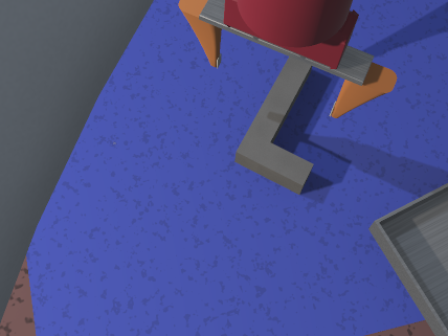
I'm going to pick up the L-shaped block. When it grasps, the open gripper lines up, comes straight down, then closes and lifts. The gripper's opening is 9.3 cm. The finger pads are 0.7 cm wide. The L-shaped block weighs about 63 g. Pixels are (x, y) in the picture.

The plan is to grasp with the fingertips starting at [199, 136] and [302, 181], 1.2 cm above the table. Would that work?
No.
